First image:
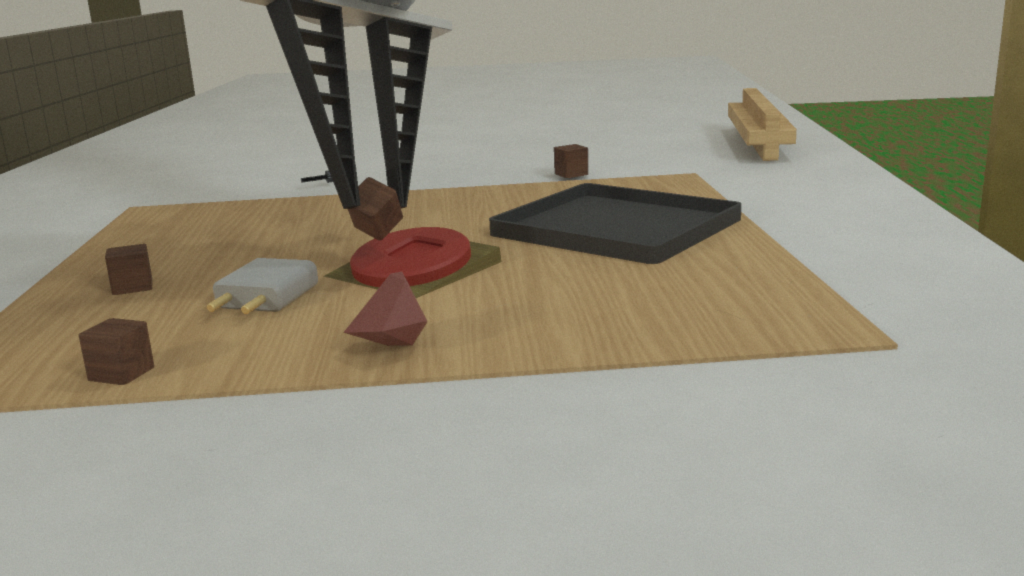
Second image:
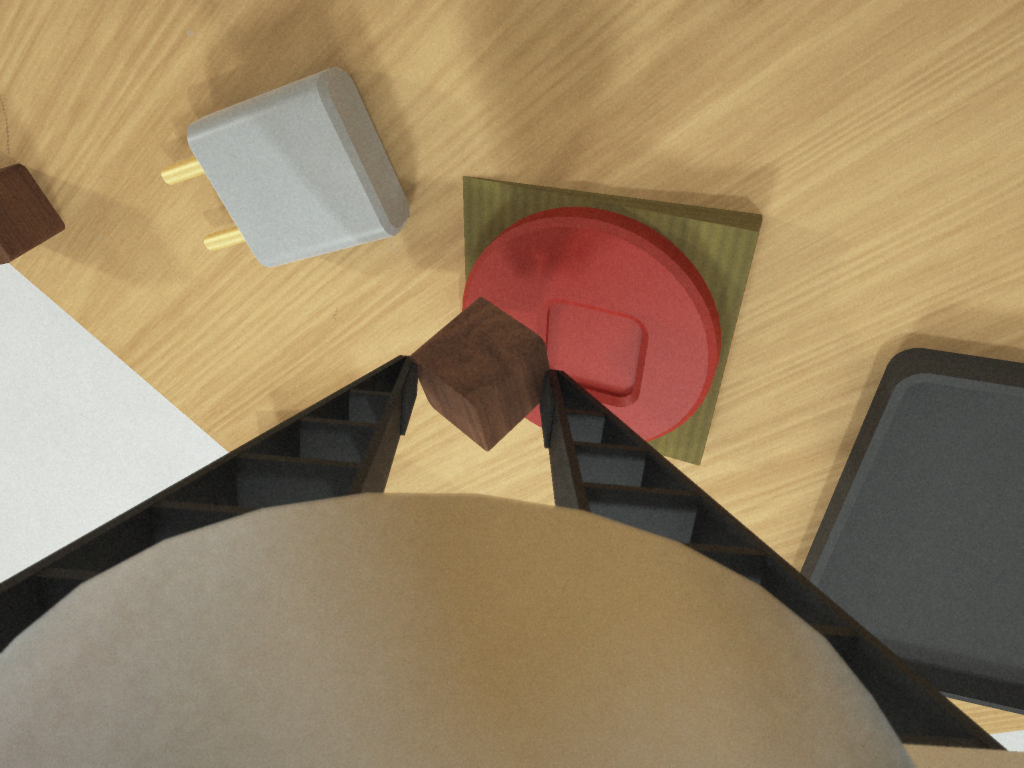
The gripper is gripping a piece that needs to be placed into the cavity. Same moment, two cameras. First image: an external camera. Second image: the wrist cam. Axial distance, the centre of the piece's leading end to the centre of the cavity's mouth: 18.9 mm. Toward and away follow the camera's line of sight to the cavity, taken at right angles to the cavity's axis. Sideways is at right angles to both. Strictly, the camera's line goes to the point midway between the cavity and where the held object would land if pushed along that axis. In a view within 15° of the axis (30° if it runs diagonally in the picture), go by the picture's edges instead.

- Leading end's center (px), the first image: (378, 221)
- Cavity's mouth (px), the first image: (415, 247)
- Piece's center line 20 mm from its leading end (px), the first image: (370, 197)
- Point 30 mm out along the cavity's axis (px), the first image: (405, 196)
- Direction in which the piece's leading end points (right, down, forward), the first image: [0.10, 0.56, 0.82]
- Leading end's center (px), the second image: (516, 344)
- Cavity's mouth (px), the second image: (588, 354)
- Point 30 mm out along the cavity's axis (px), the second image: (547, 427)
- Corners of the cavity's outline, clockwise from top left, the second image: (545, 302), (642, 325), (630, 404), (541, 381)
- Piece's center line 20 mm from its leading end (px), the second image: (452, 402)
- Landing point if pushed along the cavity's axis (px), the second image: (545, 304)
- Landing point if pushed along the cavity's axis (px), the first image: (384, 252)

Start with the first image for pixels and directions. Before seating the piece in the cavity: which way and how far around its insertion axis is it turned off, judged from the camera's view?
clockwise 2°

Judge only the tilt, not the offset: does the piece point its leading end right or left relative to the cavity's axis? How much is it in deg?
Right, 4°

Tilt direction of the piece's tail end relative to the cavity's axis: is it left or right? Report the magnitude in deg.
Left, 4°

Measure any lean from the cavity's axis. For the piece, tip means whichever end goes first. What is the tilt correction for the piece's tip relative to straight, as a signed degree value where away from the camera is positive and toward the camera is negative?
-30°

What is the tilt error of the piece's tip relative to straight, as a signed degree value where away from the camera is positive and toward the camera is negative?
+30°
